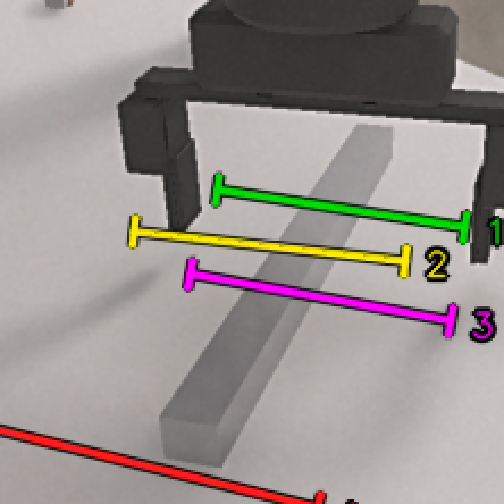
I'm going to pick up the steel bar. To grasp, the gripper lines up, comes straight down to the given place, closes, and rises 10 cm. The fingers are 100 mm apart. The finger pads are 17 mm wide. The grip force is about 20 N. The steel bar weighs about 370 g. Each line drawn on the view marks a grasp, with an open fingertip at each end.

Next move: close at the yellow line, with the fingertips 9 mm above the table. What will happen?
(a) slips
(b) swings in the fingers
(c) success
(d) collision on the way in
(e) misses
c
